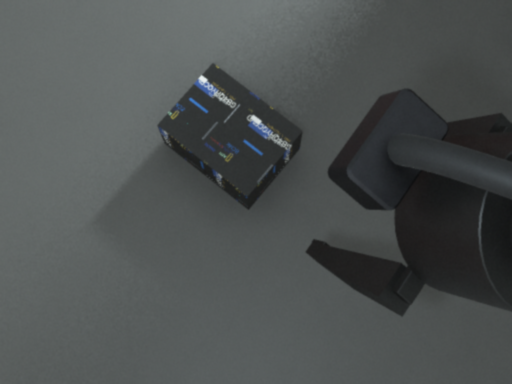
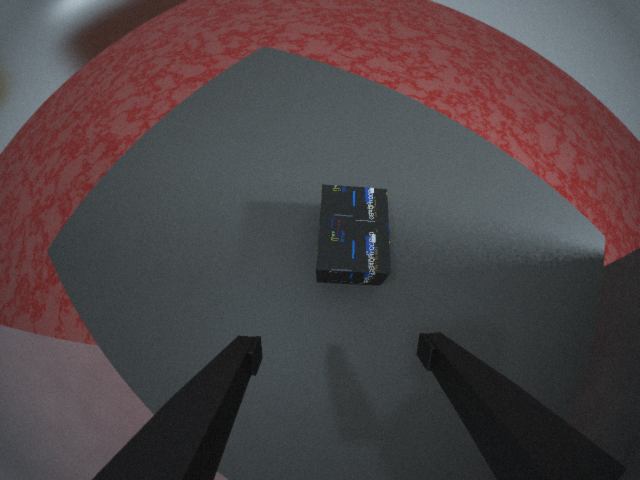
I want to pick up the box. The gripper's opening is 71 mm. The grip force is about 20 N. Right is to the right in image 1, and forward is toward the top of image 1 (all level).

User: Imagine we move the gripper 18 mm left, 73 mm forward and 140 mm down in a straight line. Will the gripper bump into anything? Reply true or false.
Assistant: false
